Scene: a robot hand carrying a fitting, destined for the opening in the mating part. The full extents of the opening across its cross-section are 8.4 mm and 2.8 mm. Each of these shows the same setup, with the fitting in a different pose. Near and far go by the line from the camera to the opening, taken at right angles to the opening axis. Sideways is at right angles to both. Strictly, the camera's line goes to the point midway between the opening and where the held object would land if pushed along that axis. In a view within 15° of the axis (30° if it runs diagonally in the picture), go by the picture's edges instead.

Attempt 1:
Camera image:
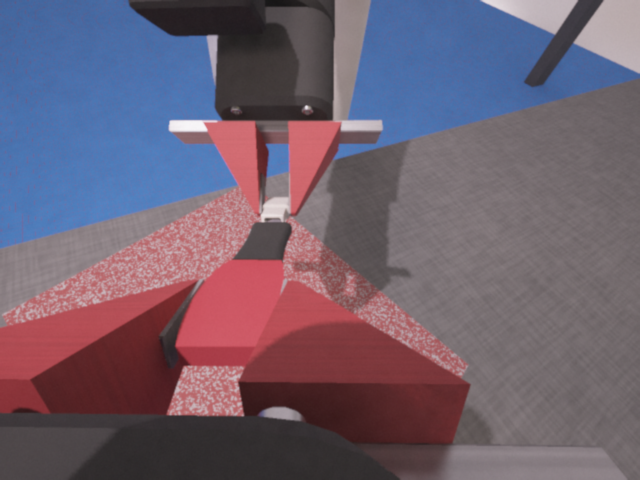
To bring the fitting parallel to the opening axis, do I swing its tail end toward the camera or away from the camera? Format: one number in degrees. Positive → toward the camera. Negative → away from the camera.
-1

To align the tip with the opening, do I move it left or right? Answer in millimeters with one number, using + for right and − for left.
-1.5

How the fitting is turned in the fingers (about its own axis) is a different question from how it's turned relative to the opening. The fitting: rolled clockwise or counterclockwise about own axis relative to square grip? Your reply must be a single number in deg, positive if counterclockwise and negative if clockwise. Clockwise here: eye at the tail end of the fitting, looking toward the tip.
0

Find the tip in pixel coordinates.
[275, 220]

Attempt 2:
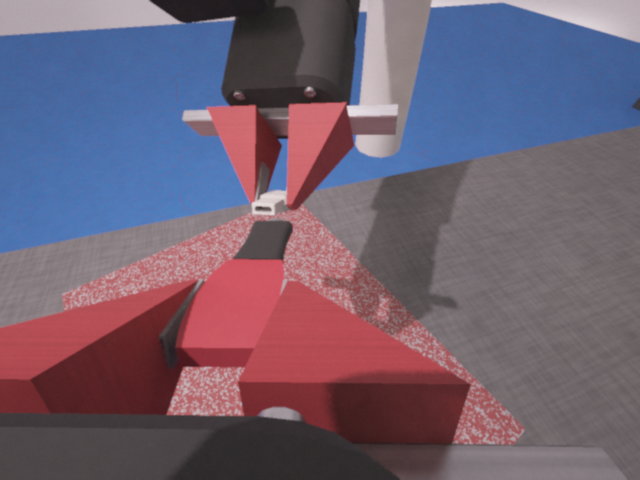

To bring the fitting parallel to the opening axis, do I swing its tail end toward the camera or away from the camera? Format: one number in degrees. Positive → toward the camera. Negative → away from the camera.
-8

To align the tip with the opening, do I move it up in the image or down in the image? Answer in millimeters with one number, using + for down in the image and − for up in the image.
-6.6

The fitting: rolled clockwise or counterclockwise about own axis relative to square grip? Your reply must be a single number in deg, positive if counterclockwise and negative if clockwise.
0

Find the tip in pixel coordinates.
[276, 218]

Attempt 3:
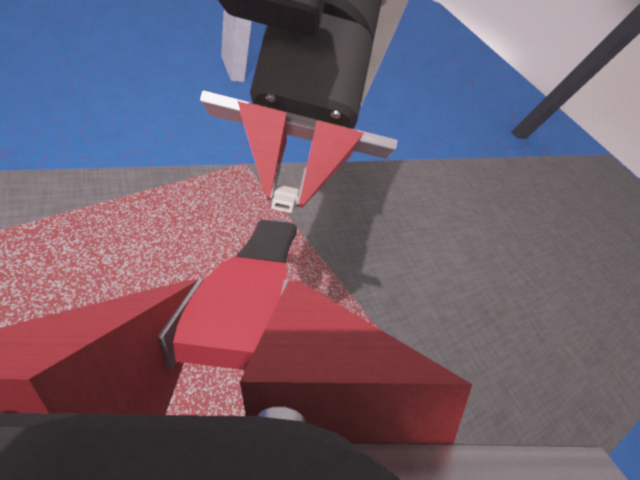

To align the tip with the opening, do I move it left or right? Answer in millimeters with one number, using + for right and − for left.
-2.0

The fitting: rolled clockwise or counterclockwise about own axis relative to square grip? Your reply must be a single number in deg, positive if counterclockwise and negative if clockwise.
-7

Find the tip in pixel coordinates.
[281, 219]

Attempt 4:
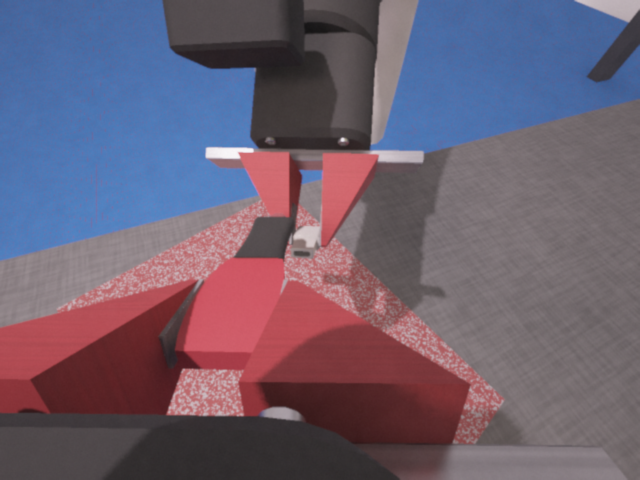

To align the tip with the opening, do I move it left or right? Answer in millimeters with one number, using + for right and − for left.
17.8

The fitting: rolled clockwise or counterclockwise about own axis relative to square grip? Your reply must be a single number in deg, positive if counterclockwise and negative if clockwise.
0

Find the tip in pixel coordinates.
[278, 214]

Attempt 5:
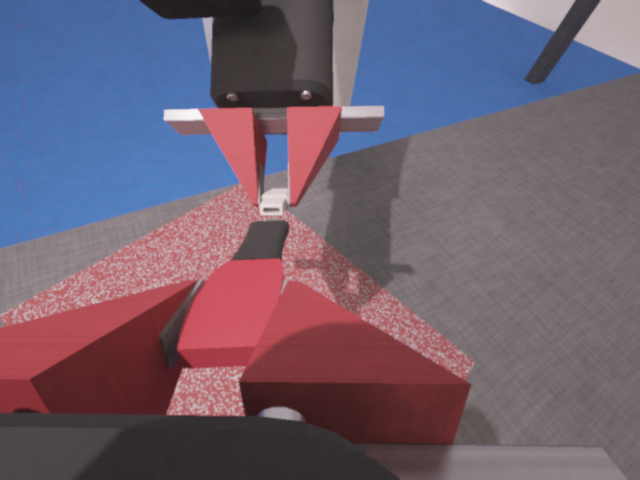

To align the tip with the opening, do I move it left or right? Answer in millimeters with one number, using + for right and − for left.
-2.4

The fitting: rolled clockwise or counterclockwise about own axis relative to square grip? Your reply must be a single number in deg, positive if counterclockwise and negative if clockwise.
2

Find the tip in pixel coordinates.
[273, 218]

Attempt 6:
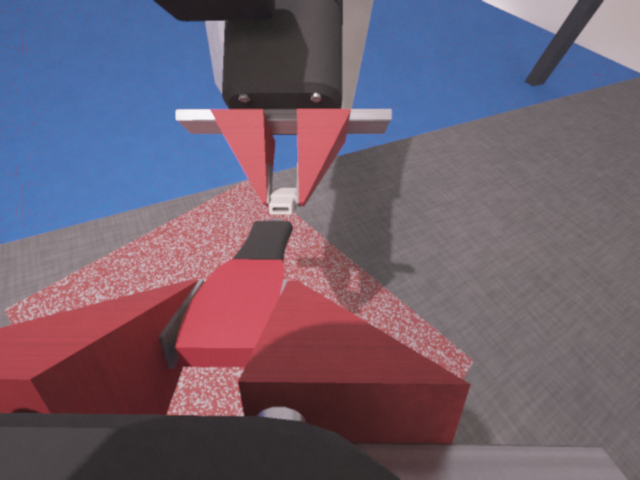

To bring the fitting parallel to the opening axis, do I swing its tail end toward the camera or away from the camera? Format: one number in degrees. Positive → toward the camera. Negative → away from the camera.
0

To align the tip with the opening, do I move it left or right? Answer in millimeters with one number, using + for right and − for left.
0.0

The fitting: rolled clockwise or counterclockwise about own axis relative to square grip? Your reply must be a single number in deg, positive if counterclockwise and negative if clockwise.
0

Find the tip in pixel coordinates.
[276, 218]

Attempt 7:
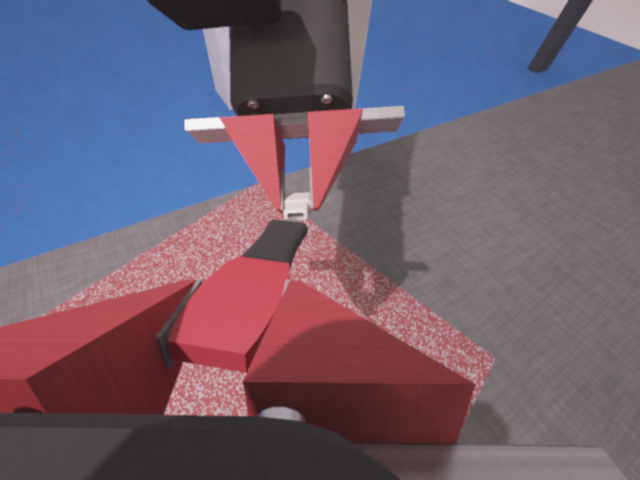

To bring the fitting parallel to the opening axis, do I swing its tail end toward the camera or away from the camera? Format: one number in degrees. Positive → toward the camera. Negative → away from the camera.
2

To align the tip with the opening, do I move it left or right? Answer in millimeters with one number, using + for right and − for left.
0.4

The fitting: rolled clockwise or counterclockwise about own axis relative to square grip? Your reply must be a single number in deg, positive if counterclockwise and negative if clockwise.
-4

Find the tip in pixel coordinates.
[293, 218]

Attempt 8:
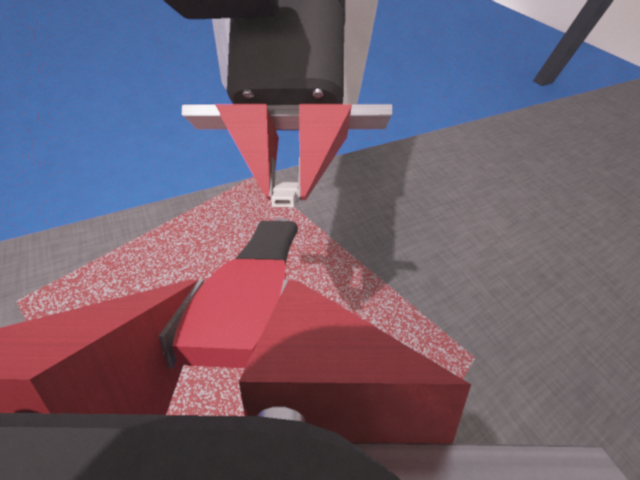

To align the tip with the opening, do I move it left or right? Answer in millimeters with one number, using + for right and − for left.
-3.2

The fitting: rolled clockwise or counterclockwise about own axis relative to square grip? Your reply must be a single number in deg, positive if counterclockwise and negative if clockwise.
0

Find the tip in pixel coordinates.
[282, 218]
